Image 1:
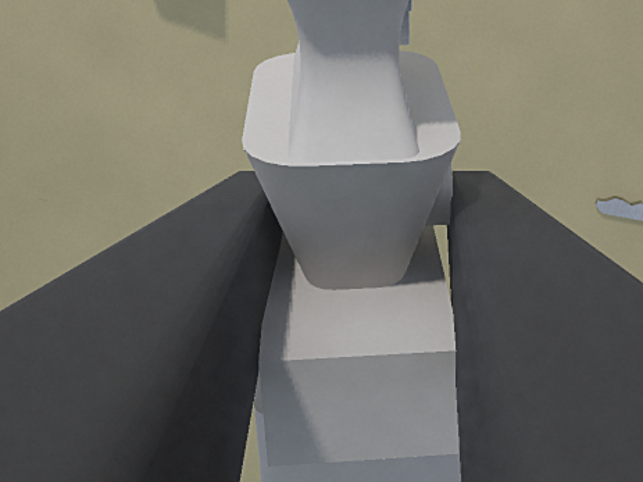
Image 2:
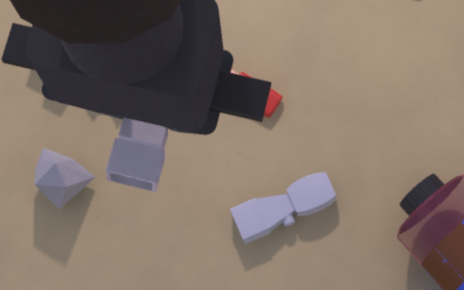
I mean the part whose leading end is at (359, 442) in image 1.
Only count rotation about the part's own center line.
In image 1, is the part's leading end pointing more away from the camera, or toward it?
Away

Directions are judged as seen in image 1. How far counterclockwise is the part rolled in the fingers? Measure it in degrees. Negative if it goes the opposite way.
5.2

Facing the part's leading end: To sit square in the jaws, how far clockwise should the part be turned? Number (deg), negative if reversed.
-5.2

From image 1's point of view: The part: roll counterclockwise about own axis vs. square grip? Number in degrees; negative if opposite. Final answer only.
5.2

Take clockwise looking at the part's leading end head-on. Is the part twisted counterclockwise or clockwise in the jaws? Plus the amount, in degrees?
Clockwise, 5.2°
